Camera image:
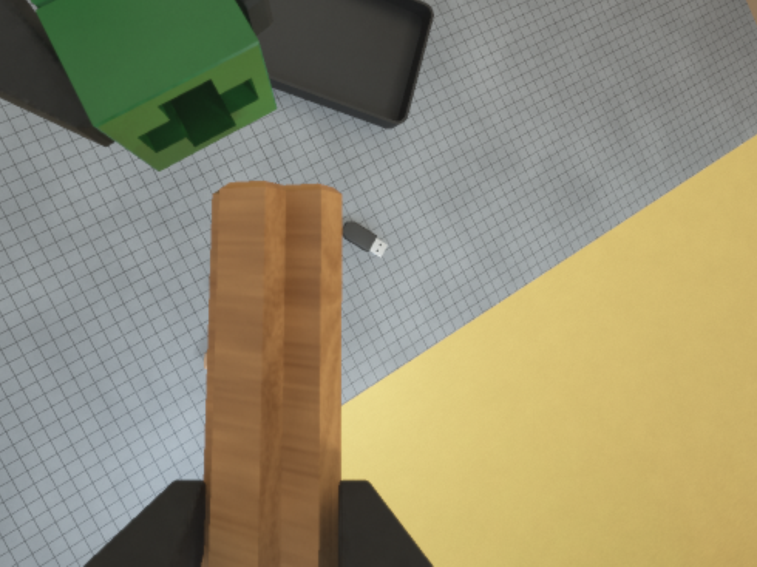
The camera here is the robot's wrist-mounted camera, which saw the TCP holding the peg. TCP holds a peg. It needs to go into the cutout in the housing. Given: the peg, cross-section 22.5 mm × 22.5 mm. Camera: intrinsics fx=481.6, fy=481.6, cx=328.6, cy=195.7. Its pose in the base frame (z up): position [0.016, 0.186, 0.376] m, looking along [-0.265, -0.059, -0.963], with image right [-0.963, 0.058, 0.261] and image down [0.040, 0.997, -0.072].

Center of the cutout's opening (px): [202, 117]
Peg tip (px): [276, 187]
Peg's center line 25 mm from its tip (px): [274, 325]
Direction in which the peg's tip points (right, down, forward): [0.01, -1.00, 0.10]
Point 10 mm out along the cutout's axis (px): [225, 159]
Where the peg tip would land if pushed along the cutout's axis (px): [226, 97]
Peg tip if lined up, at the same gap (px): [250, 206]
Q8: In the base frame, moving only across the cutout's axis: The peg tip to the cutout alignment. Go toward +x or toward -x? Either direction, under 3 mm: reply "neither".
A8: +x
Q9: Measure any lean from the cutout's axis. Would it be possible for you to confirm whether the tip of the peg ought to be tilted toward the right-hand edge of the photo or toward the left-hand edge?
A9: It ought to be tilted toward the left-hand edge.
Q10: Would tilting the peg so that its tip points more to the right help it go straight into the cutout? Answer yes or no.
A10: no
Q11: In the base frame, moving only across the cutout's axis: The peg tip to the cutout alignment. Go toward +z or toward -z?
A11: -z
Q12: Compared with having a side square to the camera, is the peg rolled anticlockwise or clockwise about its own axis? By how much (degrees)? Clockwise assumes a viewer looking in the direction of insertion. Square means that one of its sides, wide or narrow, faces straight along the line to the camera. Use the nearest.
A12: 30° anticlockwise
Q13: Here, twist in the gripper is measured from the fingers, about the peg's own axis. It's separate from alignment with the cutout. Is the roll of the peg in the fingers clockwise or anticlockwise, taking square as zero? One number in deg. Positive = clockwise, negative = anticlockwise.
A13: -25
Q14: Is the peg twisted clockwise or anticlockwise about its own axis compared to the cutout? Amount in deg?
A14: 26° anticlockwise
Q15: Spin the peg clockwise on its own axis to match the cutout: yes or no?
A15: Yes
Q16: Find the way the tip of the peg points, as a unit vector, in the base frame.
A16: [-0.07, -1.00, -0.02]
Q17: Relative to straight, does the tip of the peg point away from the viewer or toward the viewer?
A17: toward
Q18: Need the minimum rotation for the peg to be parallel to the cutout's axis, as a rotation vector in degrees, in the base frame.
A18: [13, -2, 28]
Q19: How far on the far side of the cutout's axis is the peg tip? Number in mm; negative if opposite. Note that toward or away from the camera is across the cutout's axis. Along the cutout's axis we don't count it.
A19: -3
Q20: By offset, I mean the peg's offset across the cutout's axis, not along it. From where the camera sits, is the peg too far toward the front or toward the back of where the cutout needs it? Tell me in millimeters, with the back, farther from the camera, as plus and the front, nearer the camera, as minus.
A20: -3 mm
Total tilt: 30°
